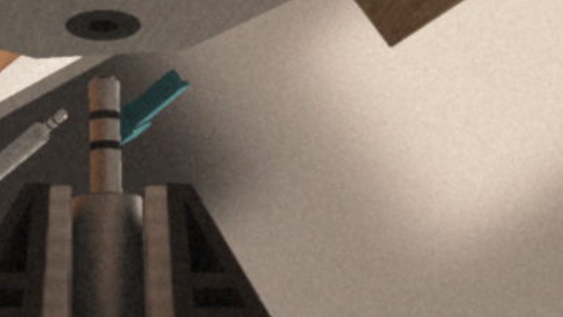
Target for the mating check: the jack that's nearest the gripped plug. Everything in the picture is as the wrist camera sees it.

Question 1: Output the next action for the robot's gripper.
Tilt the gripped plug's rear end 5° to the near side, pivoting on its tip. Then guide it straight in.

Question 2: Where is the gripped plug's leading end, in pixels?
x=103, y=78

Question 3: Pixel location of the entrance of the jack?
x=103, y=25

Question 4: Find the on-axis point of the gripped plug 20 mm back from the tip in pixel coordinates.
x=107, y=254

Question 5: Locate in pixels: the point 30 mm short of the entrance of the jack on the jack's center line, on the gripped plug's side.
x=105, y=283

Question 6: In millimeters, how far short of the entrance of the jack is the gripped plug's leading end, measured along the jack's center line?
7 mm

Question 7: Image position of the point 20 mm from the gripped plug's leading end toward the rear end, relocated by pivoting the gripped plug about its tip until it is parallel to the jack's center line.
x=105, y=252

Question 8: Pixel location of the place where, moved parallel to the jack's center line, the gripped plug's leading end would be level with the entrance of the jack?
x=103, y=25

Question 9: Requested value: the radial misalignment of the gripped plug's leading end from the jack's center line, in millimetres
0 mm
